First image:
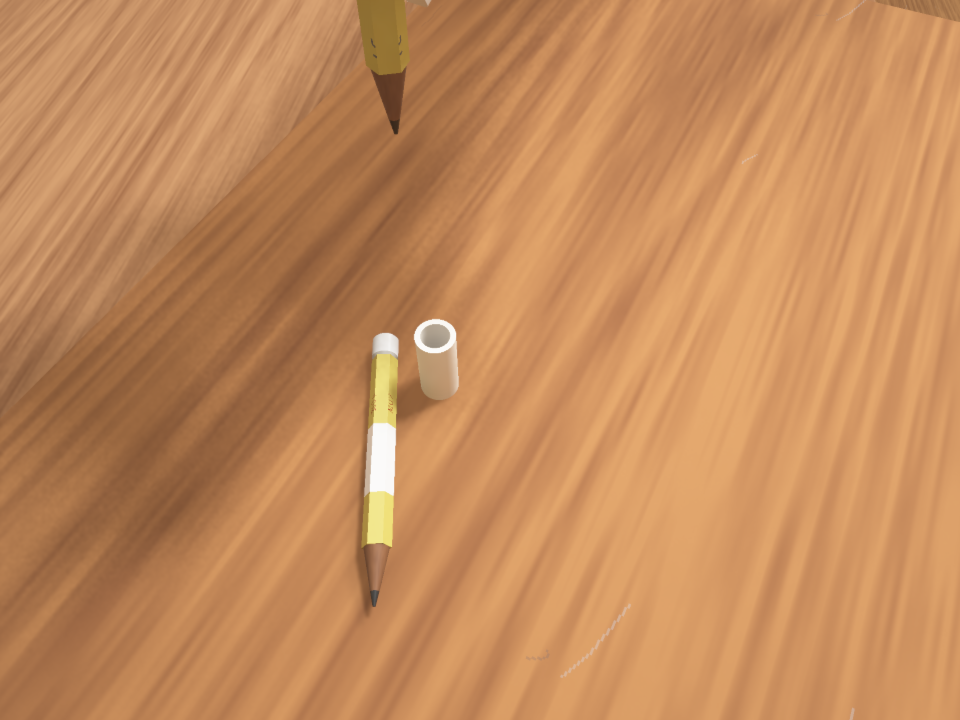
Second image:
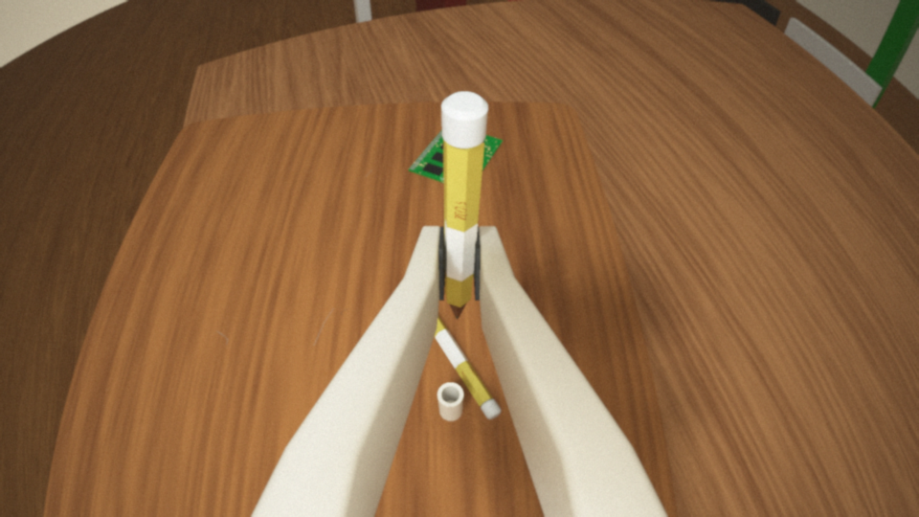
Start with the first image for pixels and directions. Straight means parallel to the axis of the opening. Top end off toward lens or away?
away

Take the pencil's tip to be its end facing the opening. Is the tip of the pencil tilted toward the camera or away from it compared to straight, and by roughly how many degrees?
Toward the camera, 2°

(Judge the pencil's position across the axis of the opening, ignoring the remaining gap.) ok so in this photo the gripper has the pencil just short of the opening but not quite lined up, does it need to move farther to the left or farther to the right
farther to the right
